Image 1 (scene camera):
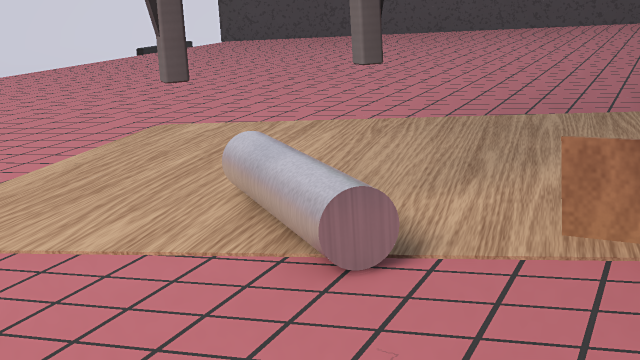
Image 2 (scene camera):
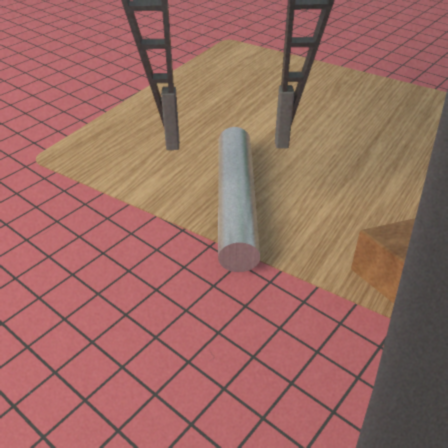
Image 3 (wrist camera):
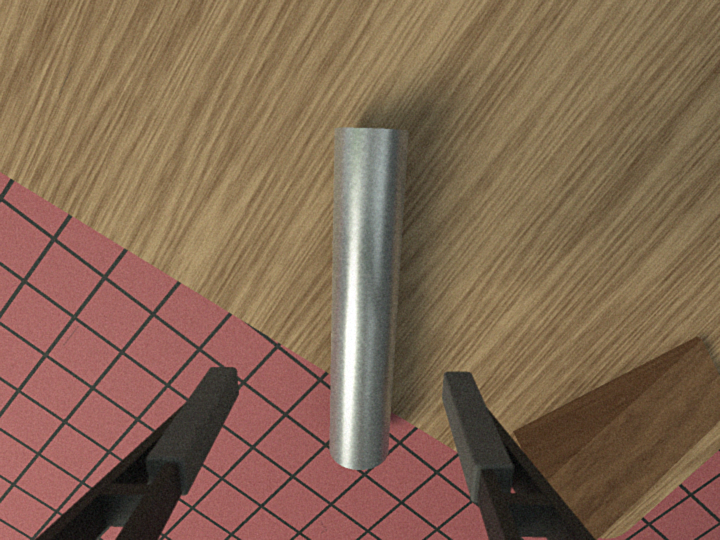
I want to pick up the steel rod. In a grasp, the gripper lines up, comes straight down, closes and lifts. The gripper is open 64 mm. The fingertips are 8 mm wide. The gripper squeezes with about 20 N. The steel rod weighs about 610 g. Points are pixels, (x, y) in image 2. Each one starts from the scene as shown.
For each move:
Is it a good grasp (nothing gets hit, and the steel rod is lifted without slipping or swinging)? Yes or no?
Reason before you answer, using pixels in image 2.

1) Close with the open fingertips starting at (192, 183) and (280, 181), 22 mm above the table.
Way in: clear.
The fingers overlap it by 5 mm from their tips.
They meet a corner or a slope.
That's too steep for friction to hold.
Answer: No

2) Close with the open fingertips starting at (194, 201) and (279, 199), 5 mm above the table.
Way in: clear.
The fingers overlap it by 22 mm from their tips.
Width at the pads: 26 mm
Once gripped, the pads press on it head-on.
Weight: about 610 g
Center of mass: (236, 191), 1 mm horizontally from the middle of where it's gripped
The pads can hold that.
Answer: Yes

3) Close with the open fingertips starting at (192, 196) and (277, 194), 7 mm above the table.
Way in: clear.
The fingers overlap it by 20 mm from their tips.
Width at the pads: 26 mm
Once gripped, the pads press on it head-on.
Weight: about 610 g
Center of mass: (236, 191), 4 mm horizontally from the middle of where it's gripped
The pads can hold that.
Answer: Yes
